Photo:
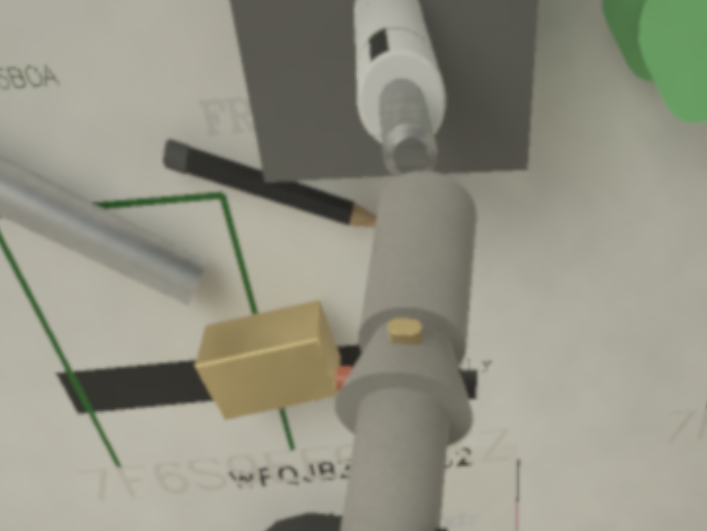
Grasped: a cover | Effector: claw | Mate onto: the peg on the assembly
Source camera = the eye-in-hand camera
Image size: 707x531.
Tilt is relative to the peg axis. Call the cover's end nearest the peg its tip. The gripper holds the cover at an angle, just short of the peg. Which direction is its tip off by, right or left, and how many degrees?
Right, 12 degrees

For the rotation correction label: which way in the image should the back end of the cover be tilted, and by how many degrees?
Right, 12°

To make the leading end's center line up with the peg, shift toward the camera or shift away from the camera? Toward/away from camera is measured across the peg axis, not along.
toward

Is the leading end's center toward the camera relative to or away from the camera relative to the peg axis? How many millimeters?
away, 1 mm

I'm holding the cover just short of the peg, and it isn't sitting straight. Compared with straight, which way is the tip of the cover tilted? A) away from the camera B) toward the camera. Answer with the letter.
B

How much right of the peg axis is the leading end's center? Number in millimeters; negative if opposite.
1
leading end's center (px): (427, 212)
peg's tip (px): (410, 156)
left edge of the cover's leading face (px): (380, 214)
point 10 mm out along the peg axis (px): (414, 181)
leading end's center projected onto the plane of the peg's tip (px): (419, 163)
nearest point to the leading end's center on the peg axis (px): (418, 205)
